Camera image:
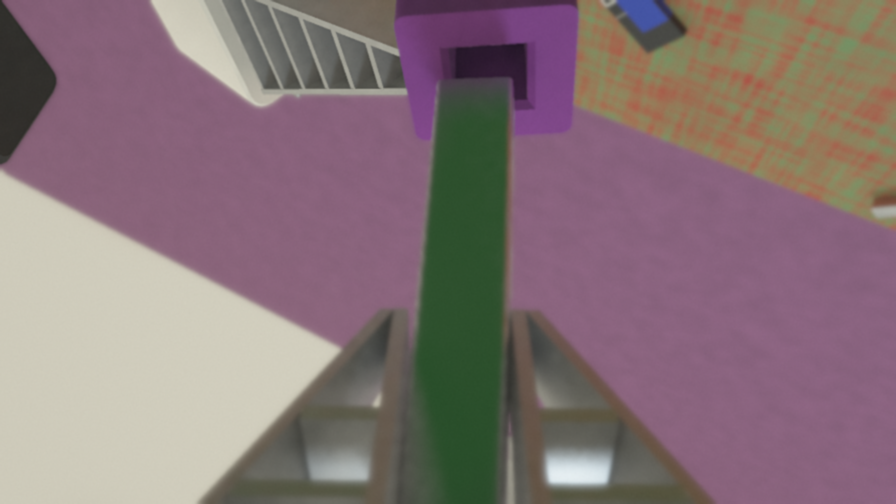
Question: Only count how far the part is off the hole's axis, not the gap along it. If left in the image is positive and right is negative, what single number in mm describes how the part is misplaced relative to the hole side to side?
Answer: +1.8 mm
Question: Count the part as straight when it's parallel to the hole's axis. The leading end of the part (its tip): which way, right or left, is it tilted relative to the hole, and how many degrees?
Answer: Right, 3°
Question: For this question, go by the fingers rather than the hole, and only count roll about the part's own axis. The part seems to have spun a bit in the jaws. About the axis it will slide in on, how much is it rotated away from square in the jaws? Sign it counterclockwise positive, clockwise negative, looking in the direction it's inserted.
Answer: 6°
